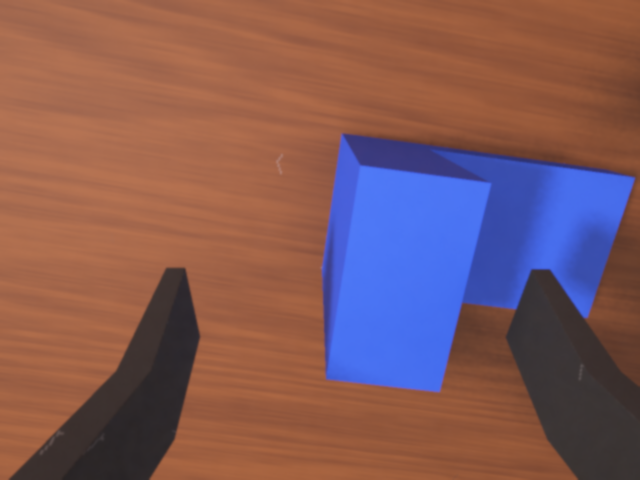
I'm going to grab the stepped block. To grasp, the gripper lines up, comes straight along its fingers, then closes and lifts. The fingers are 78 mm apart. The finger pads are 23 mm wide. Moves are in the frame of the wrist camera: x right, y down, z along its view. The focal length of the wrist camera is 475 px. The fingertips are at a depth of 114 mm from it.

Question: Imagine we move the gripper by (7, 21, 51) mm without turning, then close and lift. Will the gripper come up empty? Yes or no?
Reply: Yes
